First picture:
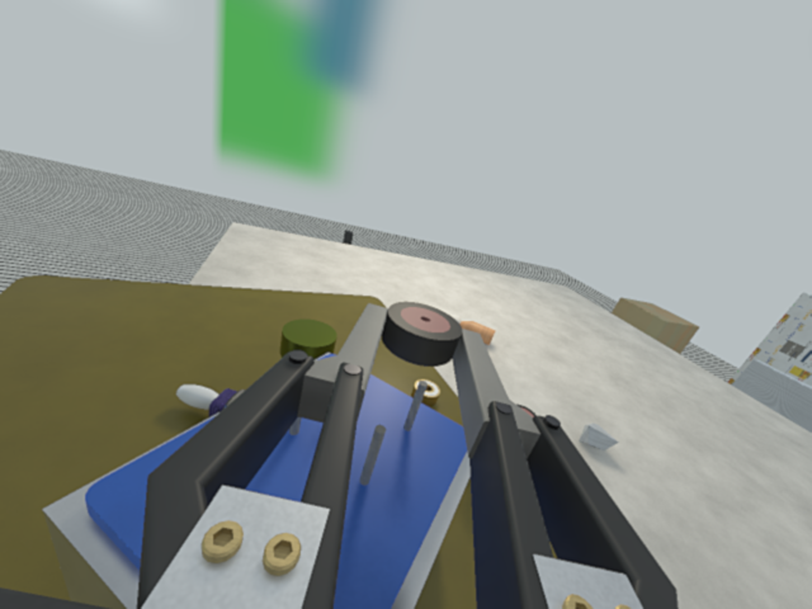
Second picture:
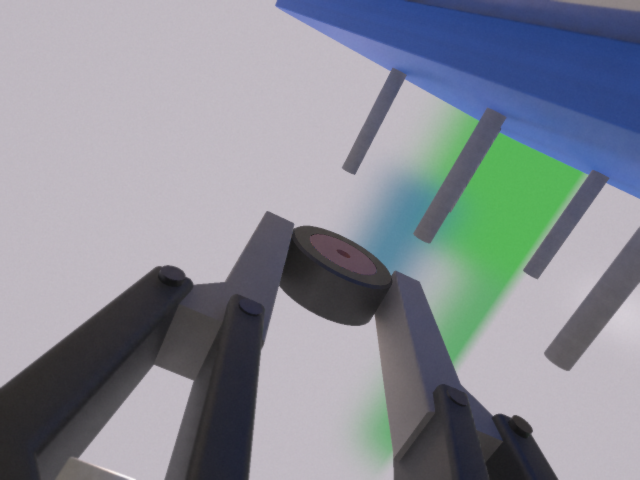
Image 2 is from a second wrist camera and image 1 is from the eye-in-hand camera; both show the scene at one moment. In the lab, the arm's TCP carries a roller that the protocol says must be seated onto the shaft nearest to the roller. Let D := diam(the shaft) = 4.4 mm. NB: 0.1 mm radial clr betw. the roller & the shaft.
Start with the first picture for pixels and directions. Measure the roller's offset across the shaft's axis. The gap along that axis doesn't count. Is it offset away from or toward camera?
Toward
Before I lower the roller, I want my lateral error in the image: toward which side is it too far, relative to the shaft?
The left.
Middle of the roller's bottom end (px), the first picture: [416, 345]
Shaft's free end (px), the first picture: [423, 383]
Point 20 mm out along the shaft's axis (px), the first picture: [435, 349]
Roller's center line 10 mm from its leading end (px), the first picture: [423, 326]
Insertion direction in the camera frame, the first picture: [-0.27, 0.87, 0.41]
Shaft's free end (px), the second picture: [348, 171]
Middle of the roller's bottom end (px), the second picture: [343, 253]
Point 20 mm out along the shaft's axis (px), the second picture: [318, 229]
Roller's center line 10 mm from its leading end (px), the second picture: [328, 280]
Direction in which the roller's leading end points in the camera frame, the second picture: [0.44, -0.84, -0.32]
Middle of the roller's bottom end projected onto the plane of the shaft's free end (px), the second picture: [378, 188]
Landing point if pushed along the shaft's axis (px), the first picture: [404, 383]
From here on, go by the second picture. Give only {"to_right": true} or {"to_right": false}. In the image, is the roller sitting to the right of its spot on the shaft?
{"to_right": true}
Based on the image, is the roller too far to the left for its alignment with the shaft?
No
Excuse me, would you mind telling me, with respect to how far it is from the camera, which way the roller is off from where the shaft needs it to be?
Too near the camera
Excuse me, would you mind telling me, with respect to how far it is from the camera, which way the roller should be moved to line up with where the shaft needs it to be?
Farther from the camera
